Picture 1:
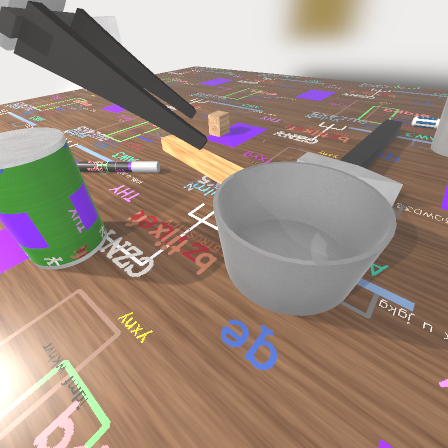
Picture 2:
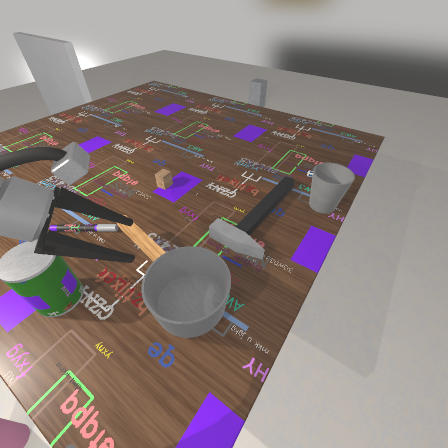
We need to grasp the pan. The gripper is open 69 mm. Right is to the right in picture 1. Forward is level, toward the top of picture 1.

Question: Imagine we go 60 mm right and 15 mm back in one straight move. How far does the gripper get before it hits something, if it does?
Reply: All the way
